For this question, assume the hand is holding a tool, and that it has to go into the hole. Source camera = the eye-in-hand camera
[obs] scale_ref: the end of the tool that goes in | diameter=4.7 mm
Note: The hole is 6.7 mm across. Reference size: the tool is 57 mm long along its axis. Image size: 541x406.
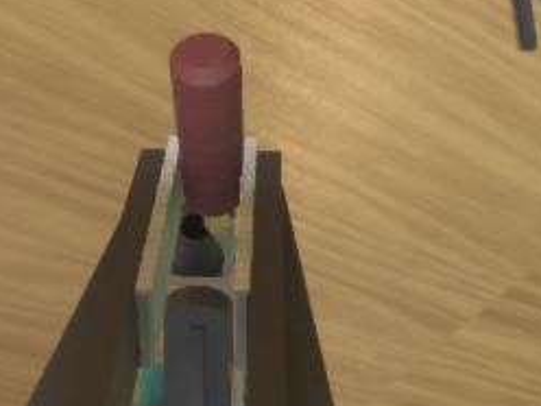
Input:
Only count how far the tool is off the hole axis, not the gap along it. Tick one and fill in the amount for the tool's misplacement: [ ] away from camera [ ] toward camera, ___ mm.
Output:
Toward camera, 4 mm
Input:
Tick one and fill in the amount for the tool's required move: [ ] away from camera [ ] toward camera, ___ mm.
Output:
Away from camera, 4 mm
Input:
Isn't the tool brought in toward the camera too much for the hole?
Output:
Yes
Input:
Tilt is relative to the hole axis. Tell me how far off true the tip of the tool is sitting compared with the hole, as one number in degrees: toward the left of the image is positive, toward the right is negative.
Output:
-3°
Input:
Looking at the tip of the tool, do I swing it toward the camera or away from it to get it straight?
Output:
Toward
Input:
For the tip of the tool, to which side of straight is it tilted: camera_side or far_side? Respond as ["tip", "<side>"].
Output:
["tip", "far_side"]
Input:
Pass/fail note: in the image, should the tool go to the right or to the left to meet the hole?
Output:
To the left
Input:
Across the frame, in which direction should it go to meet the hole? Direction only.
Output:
left
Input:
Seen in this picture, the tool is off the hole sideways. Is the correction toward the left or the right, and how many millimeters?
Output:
Toward the left, 4 mm
